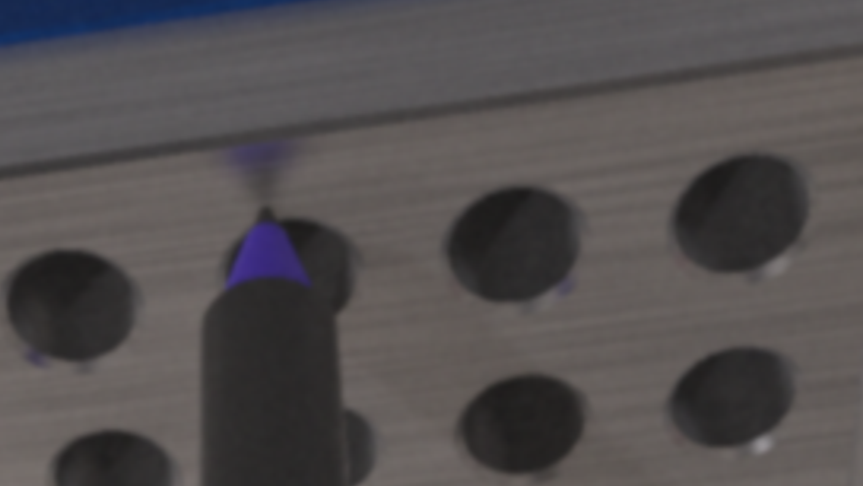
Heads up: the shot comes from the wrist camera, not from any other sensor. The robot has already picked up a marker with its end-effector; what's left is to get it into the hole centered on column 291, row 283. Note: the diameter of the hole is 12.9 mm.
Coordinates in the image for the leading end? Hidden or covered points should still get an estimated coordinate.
(265, 211)
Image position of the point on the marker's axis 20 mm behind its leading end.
(269, 344)
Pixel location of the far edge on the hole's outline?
(295, 338)
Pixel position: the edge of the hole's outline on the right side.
(357, 278)
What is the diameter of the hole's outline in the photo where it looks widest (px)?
132
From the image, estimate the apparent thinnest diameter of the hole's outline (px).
113
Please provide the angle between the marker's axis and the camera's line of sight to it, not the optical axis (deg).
34
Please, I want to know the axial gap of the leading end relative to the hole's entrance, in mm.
1.1
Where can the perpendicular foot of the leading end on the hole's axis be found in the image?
(292, 289)
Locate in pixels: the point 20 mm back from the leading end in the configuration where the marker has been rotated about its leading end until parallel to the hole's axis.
(272, 335)
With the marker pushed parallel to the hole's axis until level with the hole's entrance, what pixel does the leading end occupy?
(265, 205)
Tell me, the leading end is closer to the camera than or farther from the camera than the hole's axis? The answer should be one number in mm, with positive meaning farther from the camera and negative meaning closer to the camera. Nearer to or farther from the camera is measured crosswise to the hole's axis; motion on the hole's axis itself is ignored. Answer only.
-8.7
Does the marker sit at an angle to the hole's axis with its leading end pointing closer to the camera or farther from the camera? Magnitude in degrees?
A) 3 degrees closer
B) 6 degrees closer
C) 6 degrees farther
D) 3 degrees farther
A
